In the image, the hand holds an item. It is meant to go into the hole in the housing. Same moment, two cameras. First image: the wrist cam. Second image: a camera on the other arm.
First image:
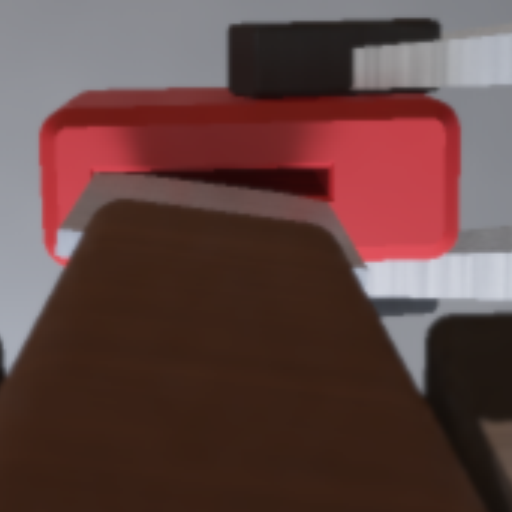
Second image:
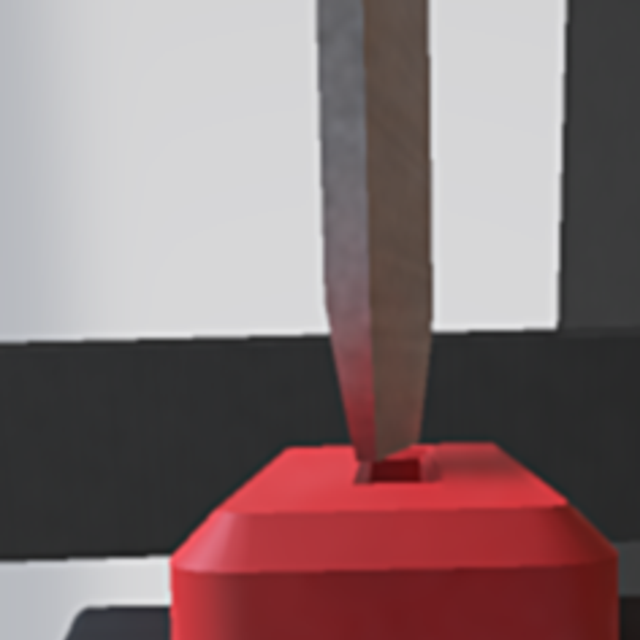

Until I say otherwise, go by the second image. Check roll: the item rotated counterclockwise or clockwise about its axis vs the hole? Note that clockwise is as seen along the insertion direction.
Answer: Clockwise

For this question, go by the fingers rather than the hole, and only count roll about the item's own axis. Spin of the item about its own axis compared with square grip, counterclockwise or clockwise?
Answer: Clockwise

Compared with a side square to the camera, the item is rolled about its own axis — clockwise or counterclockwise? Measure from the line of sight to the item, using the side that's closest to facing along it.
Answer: Clockwise

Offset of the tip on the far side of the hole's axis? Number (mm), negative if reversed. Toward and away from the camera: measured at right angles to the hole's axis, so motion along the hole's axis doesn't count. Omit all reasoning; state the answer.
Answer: 0
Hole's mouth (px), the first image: (212, 184)
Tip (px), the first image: (210, 188)
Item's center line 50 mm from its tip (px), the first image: (212, 259)
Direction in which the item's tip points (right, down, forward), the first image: [0.02, -0.24, 0.97]
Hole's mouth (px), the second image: (397, 463)
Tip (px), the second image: (389, 452)
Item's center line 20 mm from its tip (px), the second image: (382, 87)
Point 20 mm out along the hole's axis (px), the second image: (390, 98)
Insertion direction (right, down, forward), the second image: [0.02, 0.98, 0.20]
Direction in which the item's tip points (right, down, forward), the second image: [0.02, 0.98, 0.20]
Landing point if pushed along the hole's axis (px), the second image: (390, 463)
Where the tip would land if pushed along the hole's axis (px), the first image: (210, 188)
